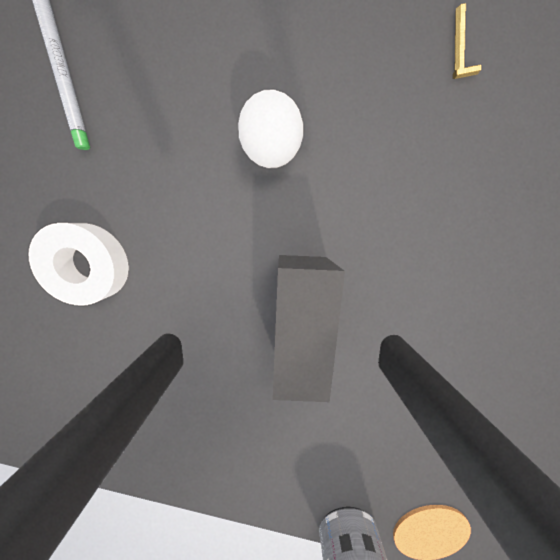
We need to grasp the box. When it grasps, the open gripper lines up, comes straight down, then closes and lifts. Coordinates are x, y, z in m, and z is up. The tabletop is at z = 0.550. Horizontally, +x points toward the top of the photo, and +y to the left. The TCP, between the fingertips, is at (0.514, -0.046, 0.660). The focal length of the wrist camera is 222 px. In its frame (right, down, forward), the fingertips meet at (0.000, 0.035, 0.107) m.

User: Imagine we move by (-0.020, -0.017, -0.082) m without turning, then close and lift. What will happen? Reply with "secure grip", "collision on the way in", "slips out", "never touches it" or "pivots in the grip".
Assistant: secure grip
